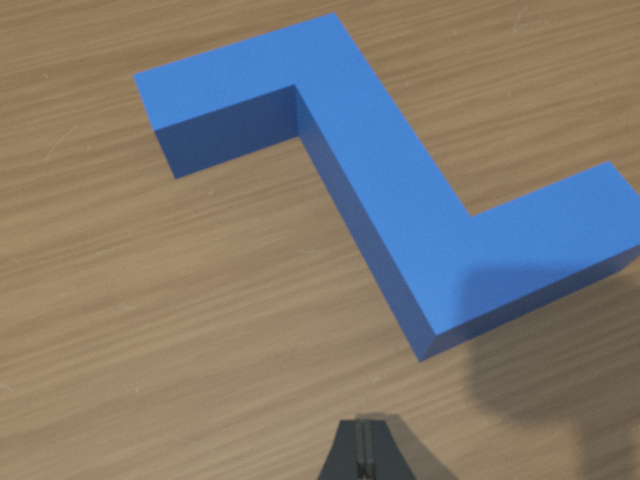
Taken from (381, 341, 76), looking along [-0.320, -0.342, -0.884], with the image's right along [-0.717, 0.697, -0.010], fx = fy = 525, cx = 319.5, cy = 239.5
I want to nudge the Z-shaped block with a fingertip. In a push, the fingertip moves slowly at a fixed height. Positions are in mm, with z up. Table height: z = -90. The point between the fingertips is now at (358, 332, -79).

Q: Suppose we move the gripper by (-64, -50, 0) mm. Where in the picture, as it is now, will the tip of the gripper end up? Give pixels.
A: (385, 186)

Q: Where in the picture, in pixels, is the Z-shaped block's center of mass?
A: (372, 171)

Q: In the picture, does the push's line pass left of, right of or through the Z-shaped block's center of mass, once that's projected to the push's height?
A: Right of it

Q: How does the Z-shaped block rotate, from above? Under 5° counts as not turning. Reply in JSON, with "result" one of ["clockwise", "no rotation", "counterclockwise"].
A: {"result": "counterclockwise"}

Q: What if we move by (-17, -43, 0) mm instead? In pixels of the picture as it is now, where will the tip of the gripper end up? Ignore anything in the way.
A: (301, 286)

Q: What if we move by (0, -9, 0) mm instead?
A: (340, 404)
